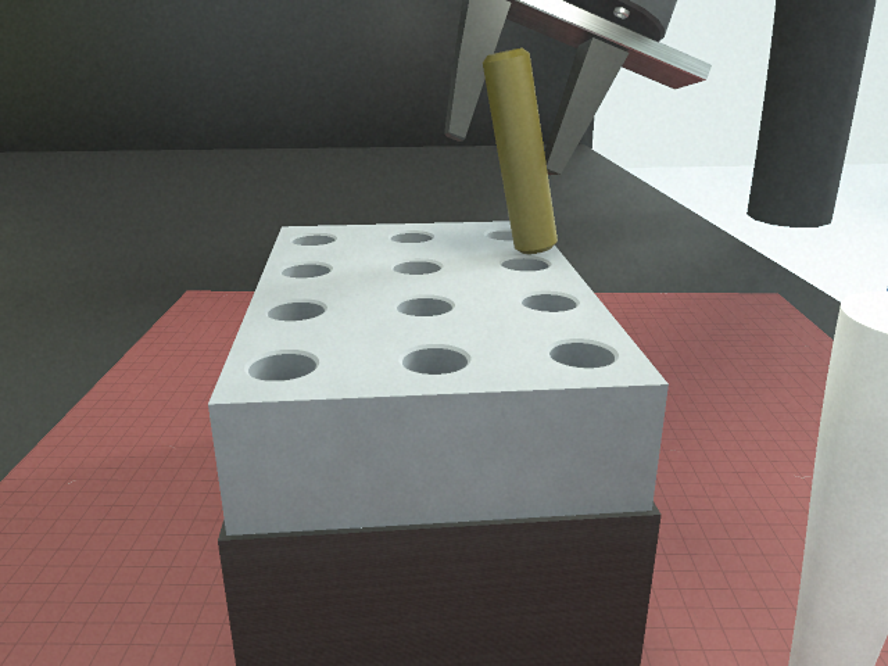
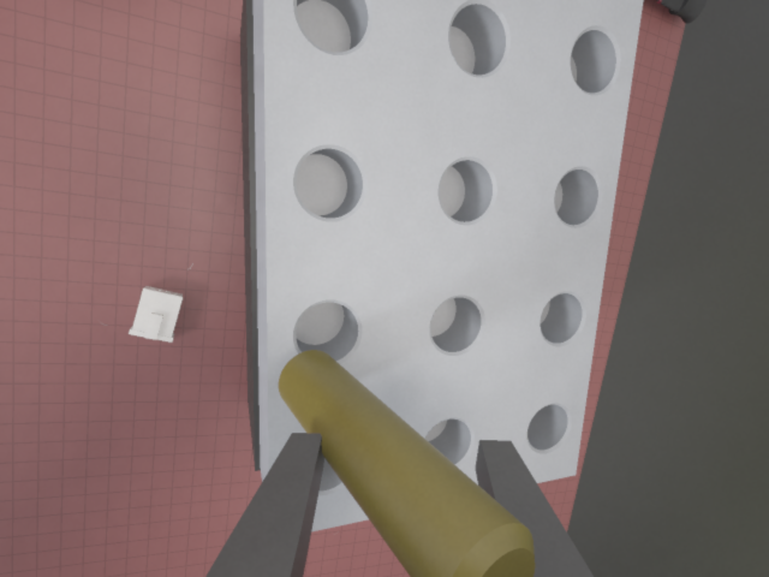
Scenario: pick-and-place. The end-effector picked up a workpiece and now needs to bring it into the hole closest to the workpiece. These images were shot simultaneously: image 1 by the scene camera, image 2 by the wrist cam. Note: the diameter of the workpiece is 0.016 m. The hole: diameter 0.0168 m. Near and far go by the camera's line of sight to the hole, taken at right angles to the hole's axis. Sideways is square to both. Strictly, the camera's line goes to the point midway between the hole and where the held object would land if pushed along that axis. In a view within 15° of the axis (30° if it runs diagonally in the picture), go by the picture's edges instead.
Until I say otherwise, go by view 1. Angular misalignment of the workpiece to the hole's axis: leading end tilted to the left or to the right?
right
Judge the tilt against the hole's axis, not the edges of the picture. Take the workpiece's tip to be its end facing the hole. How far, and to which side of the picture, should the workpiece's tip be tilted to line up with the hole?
11.5° to the left
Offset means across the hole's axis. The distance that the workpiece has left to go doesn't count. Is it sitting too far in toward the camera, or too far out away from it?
Too far out away from it
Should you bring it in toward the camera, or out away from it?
In toward the camera
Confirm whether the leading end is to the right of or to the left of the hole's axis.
right
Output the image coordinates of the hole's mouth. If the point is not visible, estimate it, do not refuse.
(525, 263)
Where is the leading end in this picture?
(536, 248)
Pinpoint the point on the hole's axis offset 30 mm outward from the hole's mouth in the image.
(529, 178)
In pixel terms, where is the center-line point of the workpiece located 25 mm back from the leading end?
(525, 181)
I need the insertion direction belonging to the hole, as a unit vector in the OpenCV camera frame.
[0.00, 0.92, 0.39]
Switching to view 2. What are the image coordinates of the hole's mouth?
(328, 334)
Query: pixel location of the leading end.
(306, 376)
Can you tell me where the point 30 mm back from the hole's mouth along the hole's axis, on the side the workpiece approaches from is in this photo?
(361, 378)
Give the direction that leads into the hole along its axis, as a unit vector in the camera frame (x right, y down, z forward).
[-0.33, -0.20, 0.92]
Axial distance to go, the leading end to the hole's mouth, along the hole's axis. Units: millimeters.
2.0 mm
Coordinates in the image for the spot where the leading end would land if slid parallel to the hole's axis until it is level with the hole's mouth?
(304, 373)
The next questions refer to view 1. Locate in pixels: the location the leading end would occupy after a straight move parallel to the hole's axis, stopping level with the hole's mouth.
(536, 254)
